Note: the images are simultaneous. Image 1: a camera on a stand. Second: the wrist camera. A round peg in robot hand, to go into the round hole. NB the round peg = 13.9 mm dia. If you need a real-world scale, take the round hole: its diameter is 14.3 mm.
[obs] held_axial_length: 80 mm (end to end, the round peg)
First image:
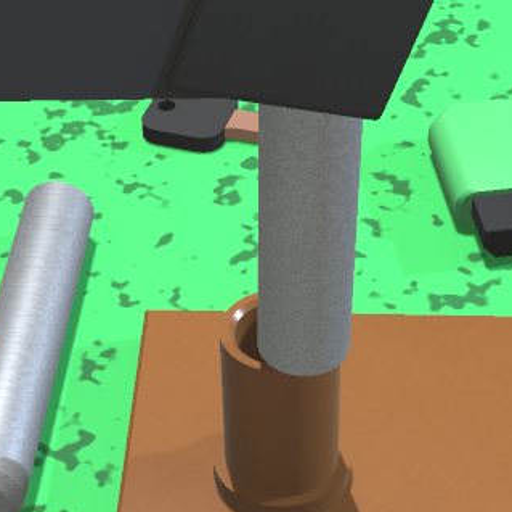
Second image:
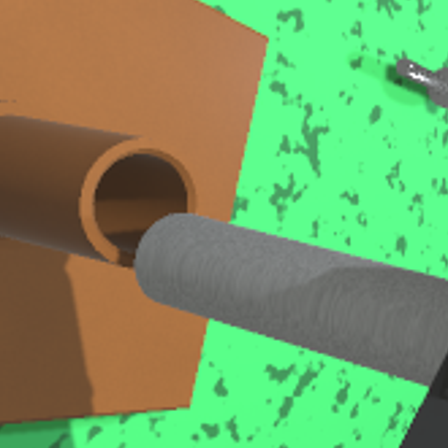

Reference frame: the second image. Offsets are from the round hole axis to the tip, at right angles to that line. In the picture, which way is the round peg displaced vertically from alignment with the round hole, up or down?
Down
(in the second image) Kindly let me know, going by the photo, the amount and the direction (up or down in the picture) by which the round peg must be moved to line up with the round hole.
Up, 6.6 mm
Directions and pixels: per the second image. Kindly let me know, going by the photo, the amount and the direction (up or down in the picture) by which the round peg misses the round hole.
Down, 6.6 mm
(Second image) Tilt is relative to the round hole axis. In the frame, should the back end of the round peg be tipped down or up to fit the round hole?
up
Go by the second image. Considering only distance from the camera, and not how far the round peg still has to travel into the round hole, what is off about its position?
It is too far from the camera
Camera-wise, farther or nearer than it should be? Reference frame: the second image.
Farther
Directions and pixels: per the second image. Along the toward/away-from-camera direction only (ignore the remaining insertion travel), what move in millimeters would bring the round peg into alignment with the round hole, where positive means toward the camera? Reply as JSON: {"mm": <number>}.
{"mm": 4.1}
